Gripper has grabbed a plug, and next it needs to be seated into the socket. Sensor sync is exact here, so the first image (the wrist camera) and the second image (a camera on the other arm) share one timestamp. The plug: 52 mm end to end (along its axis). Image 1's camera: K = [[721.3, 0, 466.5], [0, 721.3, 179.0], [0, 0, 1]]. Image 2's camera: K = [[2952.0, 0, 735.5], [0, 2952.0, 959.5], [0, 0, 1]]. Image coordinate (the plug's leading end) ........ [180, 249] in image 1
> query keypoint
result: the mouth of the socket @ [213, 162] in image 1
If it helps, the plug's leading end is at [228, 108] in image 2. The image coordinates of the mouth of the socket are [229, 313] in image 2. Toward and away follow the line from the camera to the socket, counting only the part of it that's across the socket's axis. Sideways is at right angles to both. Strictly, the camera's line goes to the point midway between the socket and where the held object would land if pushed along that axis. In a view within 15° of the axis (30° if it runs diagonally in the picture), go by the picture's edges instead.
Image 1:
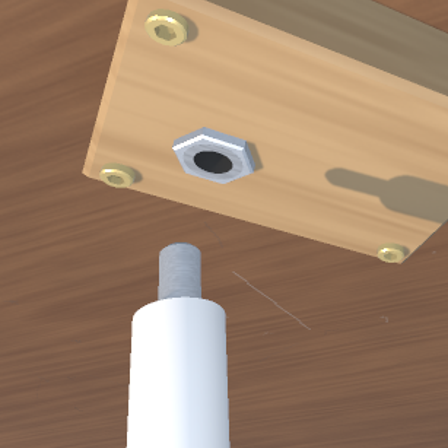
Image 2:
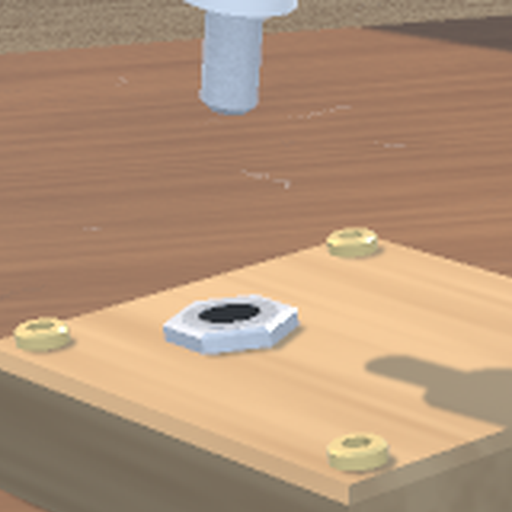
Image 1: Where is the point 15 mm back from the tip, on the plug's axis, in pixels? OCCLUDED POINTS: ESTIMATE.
[179, 345]
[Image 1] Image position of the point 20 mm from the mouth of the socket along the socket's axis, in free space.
[185, 269]
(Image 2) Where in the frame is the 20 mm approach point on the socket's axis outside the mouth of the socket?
[202, 112]
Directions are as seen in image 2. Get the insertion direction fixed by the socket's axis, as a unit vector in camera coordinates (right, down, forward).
[0.05, 0.86, 0.50]
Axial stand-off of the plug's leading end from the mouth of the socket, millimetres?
19.2 mm
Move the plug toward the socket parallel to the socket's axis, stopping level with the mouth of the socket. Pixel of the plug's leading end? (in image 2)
[253, 299]
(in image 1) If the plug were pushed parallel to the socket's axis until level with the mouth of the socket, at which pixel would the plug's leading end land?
[208, 144]
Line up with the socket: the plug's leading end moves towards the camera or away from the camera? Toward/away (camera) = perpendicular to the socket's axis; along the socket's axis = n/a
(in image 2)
towards
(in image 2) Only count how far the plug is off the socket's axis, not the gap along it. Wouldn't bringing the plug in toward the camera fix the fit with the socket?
Yes
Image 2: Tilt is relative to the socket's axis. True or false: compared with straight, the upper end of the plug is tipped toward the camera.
True
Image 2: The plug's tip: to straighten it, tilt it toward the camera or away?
Toward, by 6°.
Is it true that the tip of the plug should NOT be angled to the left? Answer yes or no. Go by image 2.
yes
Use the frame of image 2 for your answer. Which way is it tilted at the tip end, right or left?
left
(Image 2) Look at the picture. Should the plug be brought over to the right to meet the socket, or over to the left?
left
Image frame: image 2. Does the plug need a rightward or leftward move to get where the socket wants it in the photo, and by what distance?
Leftward, 2.5 mm
